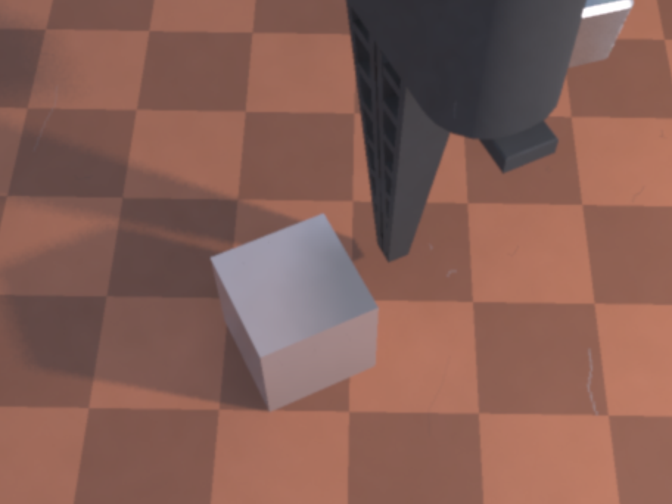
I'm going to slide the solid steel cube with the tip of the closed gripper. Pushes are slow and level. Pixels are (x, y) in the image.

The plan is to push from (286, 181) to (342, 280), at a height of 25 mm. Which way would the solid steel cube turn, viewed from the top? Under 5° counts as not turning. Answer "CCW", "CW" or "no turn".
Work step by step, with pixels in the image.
In the image, it goes mostly down.
The center of mass is at (296, 314). Projected to the push's height, it's at (295, 309).
The push's line passes right of the center of mass.
Pushing down, right of the center of mass, turns it clockwise.
Answer: CW
